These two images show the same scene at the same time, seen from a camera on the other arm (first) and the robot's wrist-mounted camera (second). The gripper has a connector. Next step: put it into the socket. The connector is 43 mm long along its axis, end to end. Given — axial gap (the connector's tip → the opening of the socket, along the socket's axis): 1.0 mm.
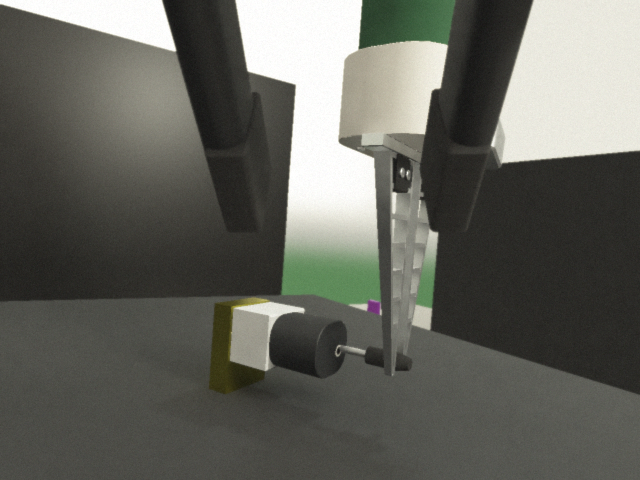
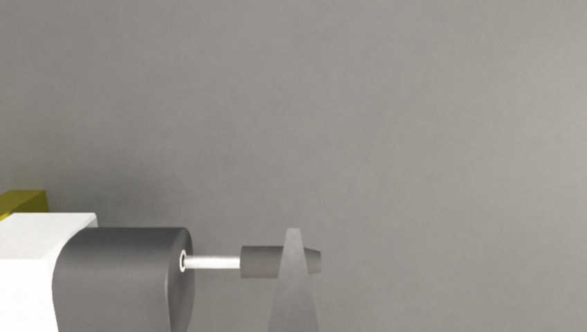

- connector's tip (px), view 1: (340, 348)
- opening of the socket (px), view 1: (338, 350)
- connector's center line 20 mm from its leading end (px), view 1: (371, 355)
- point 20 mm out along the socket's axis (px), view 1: (369, 358)
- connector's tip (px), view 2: (184, 261)
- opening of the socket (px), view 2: (183, 260)
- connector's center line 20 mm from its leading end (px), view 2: (248, 261)
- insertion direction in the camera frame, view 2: [-1.00, 0.00, 0.00]
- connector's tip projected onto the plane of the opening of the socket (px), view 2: (181, 261)
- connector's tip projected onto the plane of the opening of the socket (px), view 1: (339, 348)

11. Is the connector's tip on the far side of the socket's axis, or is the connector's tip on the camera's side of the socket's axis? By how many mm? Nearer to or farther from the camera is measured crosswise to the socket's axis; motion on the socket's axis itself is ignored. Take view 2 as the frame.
2 mm to the camera's side
